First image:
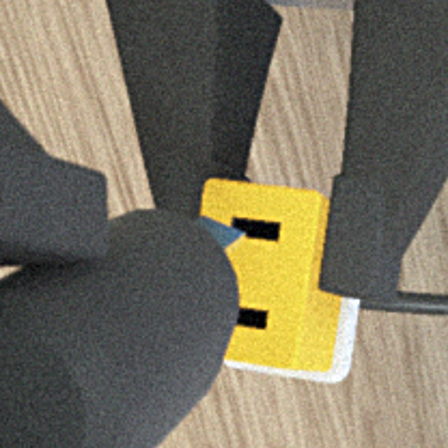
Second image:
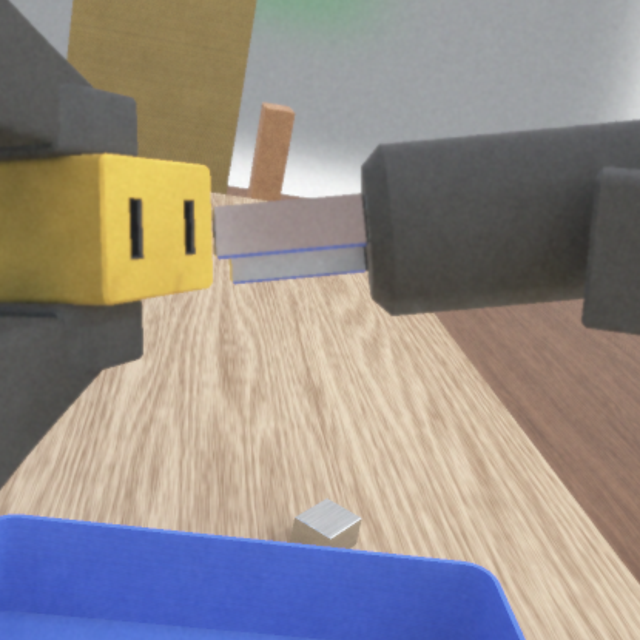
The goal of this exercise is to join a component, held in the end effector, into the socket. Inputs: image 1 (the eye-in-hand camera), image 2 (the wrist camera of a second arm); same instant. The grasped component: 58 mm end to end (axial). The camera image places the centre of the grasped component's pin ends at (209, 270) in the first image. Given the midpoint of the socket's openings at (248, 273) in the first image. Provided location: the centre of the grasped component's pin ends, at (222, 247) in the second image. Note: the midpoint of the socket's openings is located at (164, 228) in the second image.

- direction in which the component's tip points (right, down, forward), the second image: [-1.00, 0.09, 0.02]
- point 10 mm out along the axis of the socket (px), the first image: (224, 265)
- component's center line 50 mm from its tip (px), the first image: (41, 402)
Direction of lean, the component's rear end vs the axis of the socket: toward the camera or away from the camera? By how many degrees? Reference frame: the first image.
toward, 7 deg
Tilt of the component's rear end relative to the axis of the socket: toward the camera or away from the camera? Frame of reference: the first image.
toward
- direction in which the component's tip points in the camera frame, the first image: [0.23, -0.37, 0.90]
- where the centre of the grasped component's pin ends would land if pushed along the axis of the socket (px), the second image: (168, 248)
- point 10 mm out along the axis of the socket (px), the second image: (232, 226)
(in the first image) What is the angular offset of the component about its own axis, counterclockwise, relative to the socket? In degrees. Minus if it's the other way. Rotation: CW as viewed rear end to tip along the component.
-17
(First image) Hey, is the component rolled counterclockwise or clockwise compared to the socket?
clockwise
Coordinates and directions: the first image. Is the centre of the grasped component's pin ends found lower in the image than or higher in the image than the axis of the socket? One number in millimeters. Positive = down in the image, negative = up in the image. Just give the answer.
1.2
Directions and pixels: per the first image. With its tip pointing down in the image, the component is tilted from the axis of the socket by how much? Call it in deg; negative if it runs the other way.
-20
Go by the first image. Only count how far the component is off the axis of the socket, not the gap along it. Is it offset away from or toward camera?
Away
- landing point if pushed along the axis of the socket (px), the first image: (230, 276)
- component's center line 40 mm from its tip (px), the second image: (532, 219)
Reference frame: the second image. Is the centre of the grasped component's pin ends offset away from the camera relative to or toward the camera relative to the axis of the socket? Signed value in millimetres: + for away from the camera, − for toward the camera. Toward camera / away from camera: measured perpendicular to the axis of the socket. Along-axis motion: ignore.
0.8
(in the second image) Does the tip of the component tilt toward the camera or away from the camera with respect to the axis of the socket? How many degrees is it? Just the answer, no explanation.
toward, 21 deg
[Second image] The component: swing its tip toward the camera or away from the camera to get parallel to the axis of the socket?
away
